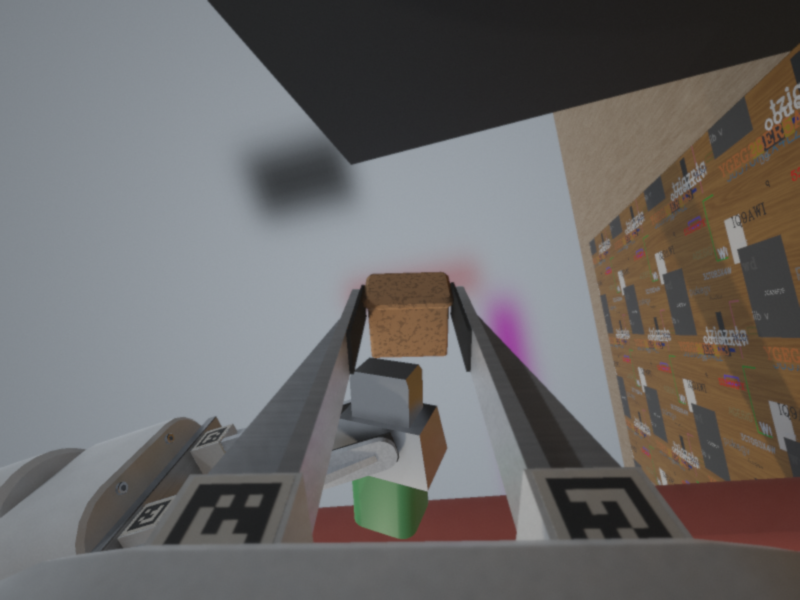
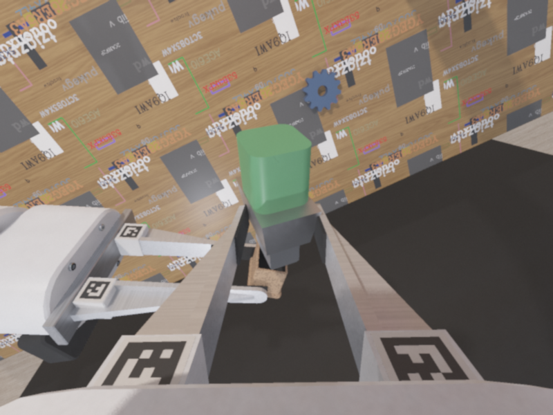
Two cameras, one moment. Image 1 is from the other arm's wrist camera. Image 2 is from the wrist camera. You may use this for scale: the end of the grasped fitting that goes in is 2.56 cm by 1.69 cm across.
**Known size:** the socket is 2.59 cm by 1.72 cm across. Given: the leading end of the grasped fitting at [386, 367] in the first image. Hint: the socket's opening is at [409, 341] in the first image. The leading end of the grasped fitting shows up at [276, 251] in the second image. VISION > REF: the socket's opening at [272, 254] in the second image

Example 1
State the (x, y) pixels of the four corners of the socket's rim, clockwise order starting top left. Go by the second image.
[260, 237], [284, 241], [285, 272], [258, 267]
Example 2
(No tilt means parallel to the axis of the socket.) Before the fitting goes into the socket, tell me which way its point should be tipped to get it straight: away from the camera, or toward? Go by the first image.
Toward
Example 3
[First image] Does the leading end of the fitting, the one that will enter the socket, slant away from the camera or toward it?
away
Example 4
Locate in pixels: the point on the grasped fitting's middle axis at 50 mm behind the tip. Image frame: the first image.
[390, 470]
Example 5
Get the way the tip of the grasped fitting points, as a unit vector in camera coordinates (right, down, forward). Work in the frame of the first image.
[-0.03, -0.96, -0.26]
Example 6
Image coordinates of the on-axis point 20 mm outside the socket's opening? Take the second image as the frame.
[279, 232]
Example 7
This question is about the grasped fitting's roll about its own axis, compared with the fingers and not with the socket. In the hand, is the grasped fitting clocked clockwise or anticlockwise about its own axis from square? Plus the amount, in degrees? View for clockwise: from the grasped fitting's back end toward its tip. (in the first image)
Anticlockwise, 21 degrees
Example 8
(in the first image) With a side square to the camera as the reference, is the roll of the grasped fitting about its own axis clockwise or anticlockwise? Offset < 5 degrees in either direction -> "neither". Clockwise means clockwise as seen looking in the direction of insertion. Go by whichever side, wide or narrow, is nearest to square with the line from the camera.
Anticlockwise
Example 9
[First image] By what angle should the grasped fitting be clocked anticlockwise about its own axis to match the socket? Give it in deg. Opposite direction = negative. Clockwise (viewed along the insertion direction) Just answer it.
-21
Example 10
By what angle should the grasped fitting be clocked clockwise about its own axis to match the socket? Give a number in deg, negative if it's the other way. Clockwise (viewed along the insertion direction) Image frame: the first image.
21
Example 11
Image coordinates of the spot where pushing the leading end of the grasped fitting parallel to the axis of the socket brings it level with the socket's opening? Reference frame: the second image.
[271, 265]
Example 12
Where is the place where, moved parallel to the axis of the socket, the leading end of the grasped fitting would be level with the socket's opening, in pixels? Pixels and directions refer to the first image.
[384, 342]
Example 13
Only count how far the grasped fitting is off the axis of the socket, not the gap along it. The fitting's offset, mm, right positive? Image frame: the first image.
-9.6 mm
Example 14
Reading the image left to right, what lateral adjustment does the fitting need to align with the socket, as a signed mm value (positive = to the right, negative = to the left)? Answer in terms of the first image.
+9.6 mm
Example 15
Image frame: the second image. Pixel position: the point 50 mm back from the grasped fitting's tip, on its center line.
[274, 180]
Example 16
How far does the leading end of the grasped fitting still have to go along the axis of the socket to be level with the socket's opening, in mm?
12.8 mm
